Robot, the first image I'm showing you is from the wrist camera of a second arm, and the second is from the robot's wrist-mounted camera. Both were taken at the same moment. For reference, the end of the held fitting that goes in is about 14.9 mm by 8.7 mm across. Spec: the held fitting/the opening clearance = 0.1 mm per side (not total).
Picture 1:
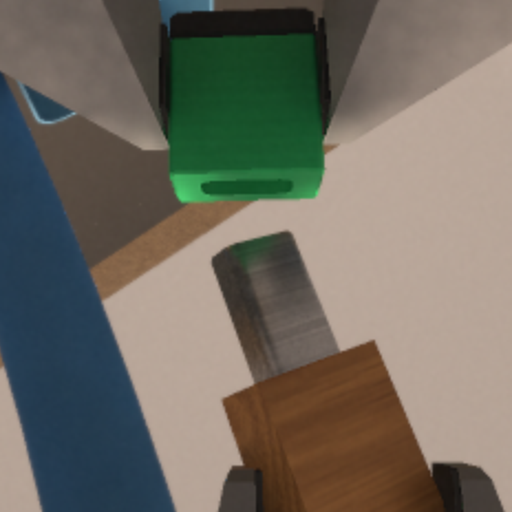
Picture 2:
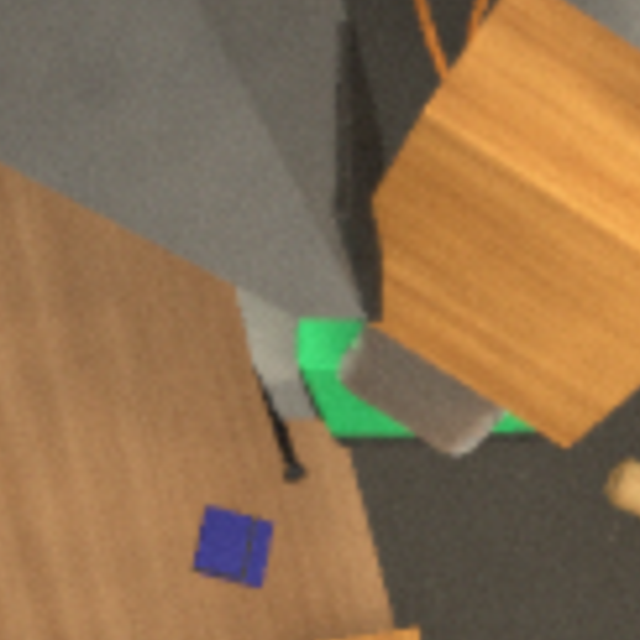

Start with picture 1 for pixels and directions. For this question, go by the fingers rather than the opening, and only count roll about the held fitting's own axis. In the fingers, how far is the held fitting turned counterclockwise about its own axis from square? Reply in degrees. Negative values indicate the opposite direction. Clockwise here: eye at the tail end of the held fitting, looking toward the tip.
-30

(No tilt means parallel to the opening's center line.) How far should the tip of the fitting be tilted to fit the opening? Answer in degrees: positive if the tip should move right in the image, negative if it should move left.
+19°

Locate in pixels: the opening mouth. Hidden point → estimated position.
(247, 187)

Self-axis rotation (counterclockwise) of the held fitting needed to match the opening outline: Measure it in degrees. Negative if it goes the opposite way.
30

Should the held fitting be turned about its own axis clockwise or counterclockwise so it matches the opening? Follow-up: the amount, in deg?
30° counterclockwise

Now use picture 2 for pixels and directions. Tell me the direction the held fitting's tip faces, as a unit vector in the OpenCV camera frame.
[-0.31, 0.38, 0.87]

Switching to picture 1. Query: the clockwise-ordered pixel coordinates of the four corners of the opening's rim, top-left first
(199, 181), (294, 178), (291, 193), (203, 195)

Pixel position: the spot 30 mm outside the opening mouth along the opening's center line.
(253, 380)

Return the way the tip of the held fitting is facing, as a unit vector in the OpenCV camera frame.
[-0.34, -0.87, 0.36]

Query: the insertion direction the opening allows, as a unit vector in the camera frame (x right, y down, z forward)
[-0.01, -0.93, 0.37]

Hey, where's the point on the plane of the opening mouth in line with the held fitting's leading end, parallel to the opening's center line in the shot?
(249, 207)

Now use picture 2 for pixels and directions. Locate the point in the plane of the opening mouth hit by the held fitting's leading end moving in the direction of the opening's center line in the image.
(423, 408)

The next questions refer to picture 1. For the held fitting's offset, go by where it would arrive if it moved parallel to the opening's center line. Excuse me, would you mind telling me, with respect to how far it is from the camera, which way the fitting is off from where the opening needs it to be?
Too far from the camera

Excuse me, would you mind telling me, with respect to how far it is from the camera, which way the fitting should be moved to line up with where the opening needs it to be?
Nearer the camera

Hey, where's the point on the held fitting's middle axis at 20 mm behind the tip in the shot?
(293, 355)

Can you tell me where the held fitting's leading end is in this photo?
(250, 244)

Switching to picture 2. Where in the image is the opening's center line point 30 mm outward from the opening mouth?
(390, 153)

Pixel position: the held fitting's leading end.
(416, 386)

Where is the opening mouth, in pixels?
(420, 279)

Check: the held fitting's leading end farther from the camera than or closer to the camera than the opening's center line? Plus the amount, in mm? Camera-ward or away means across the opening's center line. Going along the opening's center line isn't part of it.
13.2 mm closer

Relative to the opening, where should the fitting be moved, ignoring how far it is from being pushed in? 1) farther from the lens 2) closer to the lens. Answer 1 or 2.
1
